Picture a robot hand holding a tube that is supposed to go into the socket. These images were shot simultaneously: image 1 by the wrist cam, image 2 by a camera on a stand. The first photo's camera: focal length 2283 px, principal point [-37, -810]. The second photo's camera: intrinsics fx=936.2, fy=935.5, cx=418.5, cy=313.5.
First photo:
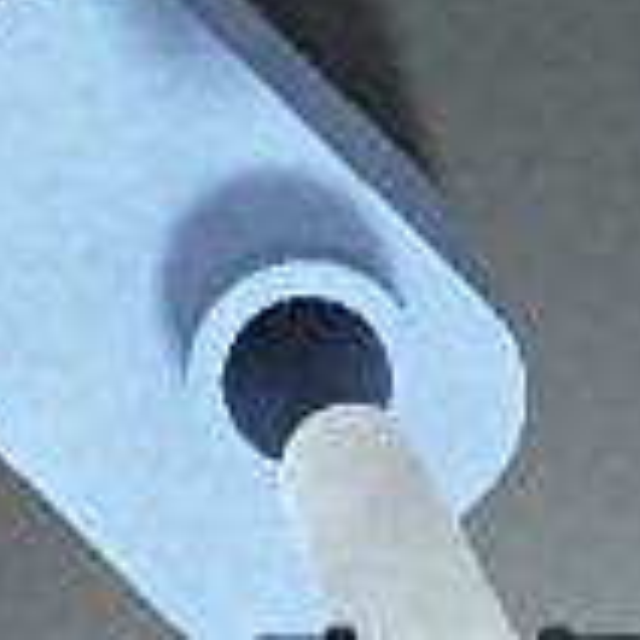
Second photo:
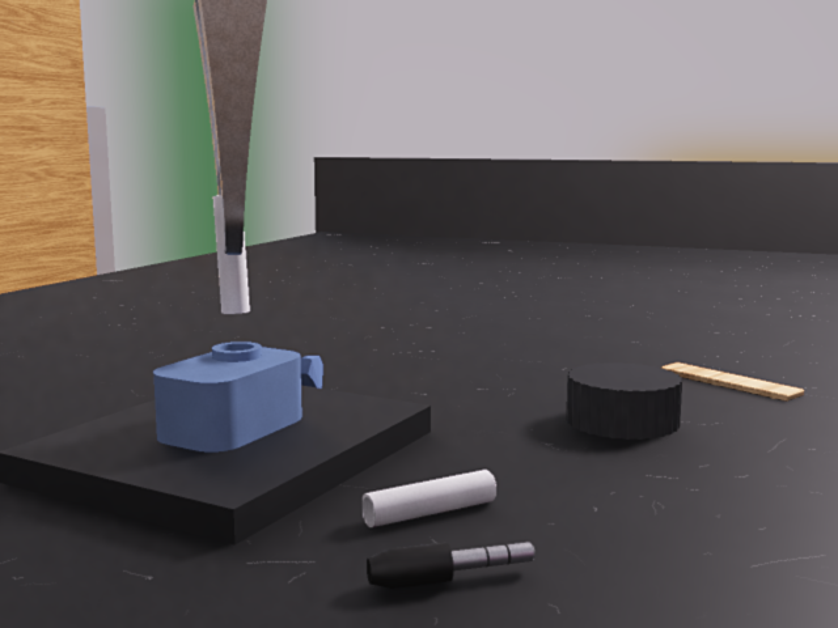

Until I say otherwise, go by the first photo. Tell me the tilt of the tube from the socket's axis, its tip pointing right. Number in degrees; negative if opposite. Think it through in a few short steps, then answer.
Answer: Tip at [351, 478]
20 mm back along its center line: [409, 608]
If it were straight, that would be at [395, 616]
The difference has a component of 16.5 px right
At about 12.8 px/mm, that's 16.5 / 12.8 = 1.3 mm
Its back end leans asin(1.3 / 20) = 4° that way, so its tip points left
Answer: -4
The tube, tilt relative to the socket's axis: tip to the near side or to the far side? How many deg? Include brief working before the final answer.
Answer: If it were straight, the tube would be seen about 29° from end-on
It's seen about 29° from end-on
Its back end leans 29 - 29 = 0°
Answer: 0 degrees
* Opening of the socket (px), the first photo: [307, 381]
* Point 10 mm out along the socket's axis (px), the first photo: [323, 437]
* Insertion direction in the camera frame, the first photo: [0.00, 0.02, 1.00]
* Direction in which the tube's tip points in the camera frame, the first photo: [-0.06, 0.05, 1.00]
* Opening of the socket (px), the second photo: [236, 347]
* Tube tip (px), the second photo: [235, 311]
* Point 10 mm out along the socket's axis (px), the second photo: [236, 326]
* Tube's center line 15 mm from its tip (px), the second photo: [233, 279]
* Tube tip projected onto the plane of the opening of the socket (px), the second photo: [236, 346]
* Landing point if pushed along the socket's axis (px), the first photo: [321, 383]
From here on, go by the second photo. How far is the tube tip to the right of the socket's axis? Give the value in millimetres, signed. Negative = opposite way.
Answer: 0.0
